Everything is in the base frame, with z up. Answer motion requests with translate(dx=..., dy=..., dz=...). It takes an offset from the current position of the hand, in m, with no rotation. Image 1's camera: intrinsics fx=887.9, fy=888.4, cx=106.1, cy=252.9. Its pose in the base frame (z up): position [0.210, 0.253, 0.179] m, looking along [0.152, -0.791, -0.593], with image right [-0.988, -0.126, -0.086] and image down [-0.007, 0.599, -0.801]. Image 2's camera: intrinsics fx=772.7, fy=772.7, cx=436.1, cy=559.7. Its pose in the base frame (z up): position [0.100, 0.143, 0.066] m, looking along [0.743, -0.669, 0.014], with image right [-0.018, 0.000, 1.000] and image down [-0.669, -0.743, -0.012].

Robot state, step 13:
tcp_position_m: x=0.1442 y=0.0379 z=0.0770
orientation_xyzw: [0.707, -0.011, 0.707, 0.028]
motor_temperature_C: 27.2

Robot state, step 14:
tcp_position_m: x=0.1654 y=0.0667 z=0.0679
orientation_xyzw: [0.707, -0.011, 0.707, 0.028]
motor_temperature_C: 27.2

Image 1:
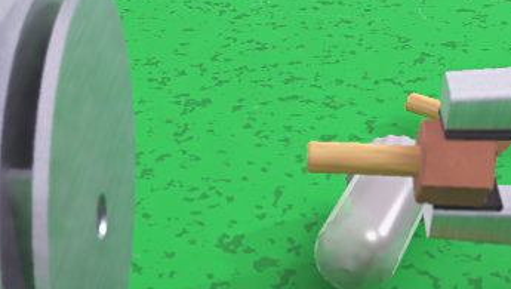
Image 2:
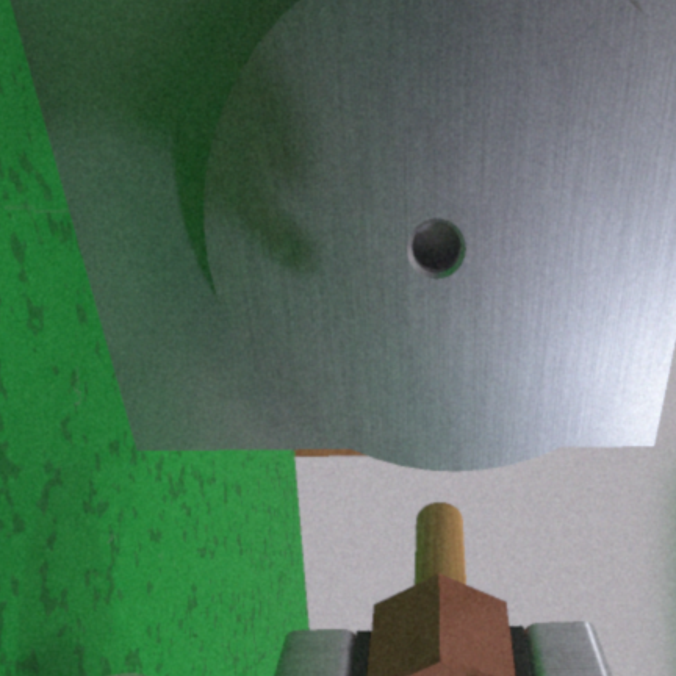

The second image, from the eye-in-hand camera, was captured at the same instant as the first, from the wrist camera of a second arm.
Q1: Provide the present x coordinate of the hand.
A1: 0.1654 m

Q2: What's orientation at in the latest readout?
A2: [0.707, -0.011, 0.707, 0.028]

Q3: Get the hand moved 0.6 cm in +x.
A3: translate(dx=0.0060, dy=0.0000, dz=0.0000)
